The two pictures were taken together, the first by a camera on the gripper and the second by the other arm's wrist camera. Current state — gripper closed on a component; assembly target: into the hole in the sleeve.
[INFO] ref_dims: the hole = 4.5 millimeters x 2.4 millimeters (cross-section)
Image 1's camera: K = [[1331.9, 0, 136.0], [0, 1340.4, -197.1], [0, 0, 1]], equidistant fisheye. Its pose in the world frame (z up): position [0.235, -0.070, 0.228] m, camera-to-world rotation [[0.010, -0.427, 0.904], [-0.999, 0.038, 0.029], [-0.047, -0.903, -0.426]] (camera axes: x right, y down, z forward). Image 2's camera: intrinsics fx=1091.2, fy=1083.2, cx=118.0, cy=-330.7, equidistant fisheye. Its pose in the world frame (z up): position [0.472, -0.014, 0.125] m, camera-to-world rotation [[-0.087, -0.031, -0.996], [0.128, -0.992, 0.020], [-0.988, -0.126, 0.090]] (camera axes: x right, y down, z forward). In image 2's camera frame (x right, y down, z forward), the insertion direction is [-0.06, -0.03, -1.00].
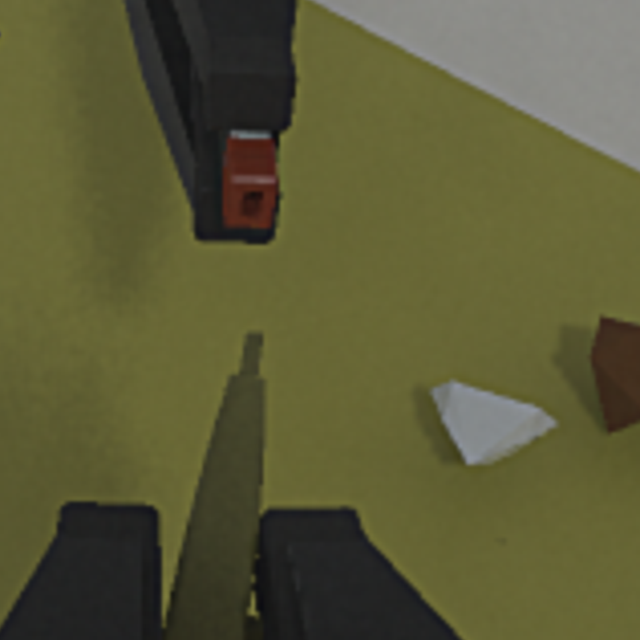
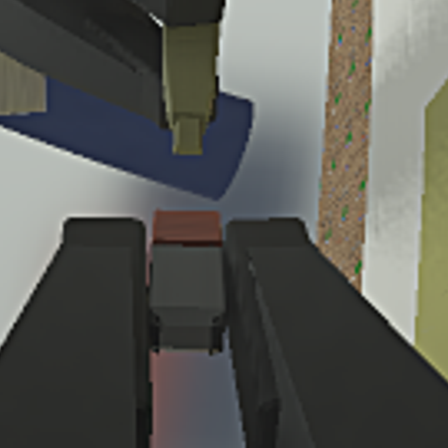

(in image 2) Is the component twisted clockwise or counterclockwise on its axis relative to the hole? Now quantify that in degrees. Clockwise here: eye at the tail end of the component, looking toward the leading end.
Can't tell exactly from this view: somewhere between 4° clockwise and 24° counterclockwise. I'd look again from closer, or from another side.

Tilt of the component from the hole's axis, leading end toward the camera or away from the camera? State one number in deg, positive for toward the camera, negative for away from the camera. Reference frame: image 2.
-9
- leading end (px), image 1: [253, 343]
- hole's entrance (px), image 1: [251, 204]
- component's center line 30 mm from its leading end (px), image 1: [215, 574]
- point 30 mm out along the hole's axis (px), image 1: [267, 394]
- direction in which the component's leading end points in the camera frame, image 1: [0.18, -0.40, 0.90]
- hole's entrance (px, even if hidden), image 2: [186, 230]
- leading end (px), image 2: [187, 149]
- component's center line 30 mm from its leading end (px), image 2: [190, 50]
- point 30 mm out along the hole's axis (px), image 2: [187, 135]
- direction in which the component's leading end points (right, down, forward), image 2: [-0.07, 0.14, -0.99]
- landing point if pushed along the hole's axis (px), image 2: [187, 222]
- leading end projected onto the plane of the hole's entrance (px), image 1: [242, 205]
